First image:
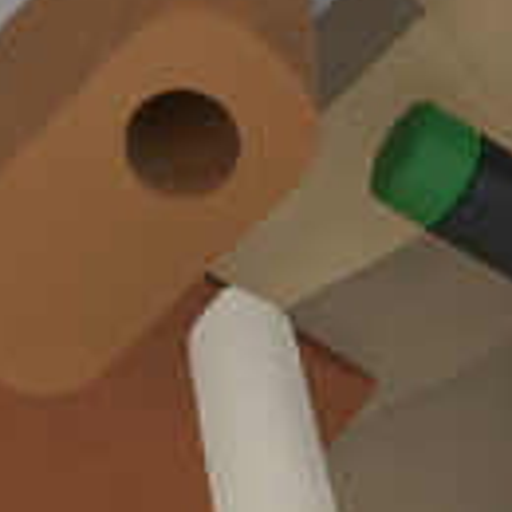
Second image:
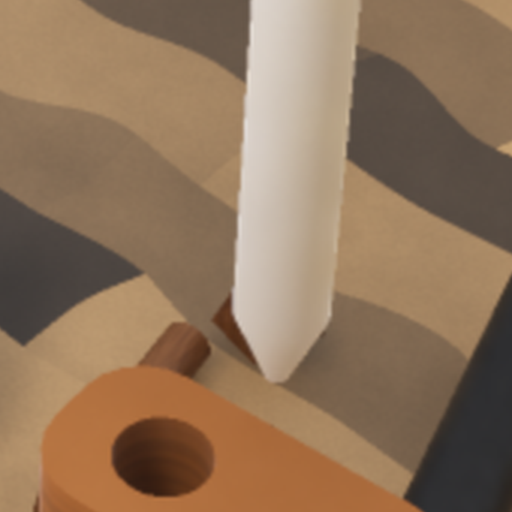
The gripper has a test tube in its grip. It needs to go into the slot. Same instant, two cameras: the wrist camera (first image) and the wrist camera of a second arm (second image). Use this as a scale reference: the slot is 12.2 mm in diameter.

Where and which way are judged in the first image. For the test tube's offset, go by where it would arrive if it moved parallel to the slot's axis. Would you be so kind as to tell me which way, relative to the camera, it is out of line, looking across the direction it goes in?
Away from the camera

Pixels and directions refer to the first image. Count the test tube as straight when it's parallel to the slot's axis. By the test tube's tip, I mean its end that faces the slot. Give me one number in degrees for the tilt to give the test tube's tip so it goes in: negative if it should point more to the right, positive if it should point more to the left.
-6°

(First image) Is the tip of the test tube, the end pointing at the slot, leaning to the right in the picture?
No

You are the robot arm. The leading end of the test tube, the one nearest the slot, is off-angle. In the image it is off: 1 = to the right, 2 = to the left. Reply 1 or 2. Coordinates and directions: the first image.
2

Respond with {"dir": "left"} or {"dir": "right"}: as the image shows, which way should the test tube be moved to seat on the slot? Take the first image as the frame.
{"dir": "left"}
